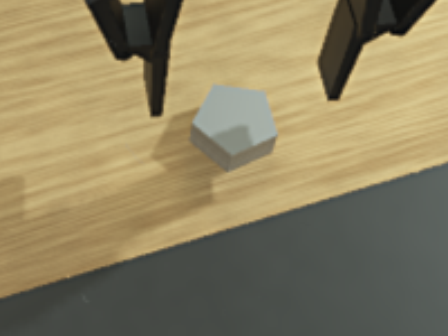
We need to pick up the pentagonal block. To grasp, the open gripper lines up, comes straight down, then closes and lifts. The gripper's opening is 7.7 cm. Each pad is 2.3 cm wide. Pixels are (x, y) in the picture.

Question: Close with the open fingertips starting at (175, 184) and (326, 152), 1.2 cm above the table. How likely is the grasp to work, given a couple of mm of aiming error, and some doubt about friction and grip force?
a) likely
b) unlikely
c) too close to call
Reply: c
